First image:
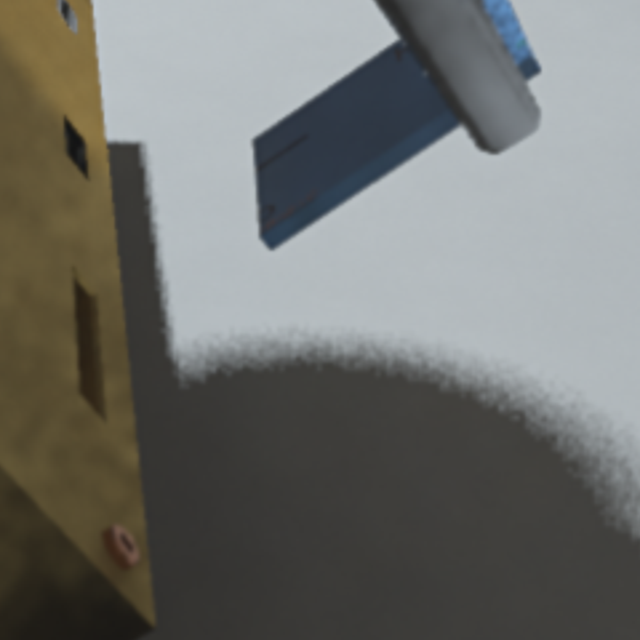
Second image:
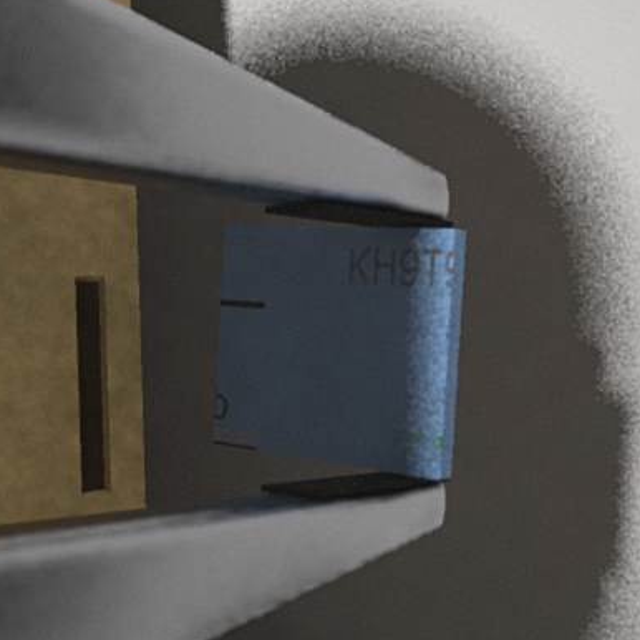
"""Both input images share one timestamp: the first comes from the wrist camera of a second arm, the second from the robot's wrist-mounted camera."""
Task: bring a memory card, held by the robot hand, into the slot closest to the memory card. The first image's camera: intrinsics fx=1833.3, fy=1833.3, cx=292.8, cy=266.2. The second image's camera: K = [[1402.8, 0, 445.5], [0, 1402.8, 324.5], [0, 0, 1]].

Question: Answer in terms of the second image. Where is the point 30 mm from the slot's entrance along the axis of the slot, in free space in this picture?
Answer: (277, 393)
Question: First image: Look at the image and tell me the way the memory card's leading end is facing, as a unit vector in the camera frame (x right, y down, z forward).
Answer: [-0.81, 0.54, 0.23]
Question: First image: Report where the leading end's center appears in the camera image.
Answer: (260, 193)
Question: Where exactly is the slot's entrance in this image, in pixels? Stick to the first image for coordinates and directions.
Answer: (88, 340)
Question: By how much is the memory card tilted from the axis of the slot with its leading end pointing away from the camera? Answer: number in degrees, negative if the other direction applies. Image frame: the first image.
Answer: 4.0
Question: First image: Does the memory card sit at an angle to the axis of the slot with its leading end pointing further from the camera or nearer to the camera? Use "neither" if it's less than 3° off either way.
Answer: further
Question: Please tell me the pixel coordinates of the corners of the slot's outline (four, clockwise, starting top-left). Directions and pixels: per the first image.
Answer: (75, 270), (94, 292), (103, 417), (82, 394)
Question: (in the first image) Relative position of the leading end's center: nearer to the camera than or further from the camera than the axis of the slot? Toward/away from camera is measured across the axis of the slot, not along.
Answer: further
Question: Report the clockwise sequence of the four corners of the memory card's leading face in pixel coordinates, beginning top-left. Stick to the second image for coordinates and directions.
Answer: (224, 224), (238, 225), (225, 442), (211, 442)
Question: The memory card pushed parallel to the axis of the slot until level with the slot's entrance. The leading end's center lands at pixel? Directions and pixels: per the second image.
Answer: (89, 333)
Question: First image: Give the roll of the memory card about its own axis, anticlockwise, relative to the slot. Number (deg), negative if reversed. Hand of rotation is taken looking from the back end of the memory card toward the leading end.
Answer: -3.4
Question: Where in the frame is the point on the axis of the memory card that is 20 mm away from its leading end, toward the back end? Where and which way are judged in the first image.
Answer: (418, 86)
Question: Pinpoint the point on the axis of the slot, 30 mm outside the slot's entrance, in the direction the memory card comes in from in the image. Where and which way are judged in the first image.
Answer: (329, 183)
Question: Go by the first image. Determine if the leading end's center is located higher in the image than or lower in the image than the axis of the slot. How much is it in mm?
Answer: 3 mm higher
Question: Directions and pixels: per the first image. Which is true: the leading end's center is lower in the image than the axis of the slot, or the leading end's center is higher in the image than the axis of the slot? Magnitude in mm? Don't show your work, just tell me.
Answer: 3 mm higher
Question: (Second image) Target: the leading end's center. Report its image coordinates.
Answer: (224, 333)
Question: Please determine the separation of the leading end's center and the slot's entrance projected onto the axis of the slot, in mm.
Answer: 23
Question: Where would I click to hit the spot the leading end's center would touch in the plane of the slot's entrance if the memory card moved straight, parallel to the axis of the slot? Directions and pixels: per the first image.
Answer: (85, 307)
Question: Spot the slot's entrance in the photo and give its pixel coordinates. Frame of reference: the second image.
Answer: (93, 386)
